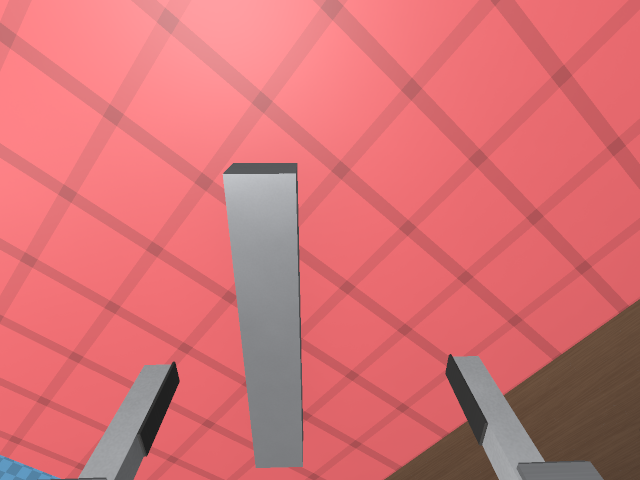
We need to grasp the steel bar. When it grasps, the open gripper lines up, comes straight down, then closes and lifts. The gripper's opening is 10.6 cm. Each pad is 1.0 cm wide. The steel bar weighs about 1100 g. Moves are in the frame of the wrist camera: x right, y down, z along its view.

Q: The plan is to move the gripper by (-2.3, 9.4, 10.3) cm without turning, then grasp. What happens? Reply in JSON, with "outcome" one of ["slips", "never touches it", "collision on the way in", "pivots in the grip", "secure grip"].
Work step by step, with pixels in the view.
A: Open fingertips: (206, 450) and (359, 445)
Their height above the table: 1.1 cm
Way in: clear.
The fingers overlap it by 1.2 cm from their tips.
Width at the pads: 3.0 cm
Once gripped, the pads press on it head-on.
Weight: about 1100 g
Center of mass: (273, 338), 9.7 cm horizontally from the middle of where it's gripped
That's more twist than the pads can resist.
Answer: {"outcome": "pivots in the grip"}

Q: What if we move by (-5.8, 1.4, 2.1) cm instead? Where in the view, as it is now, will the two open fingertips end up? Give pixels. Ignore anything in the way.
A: (69, 384) and (303, 377)

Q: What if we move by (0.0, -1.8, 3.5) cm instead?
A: (207, 307) and (420, 302)

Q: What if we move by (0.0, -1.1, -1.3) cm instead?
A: (162, 353) and (460, 345)
